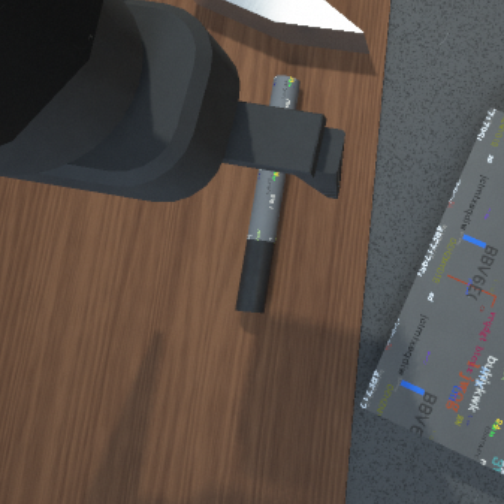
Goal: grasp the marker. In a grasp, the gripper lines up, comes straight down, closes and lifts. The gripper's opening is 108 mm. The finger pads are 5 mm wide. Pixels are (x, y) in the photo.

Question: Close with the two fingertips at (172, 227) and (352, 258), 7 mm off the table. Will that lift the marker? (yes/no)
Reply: yes
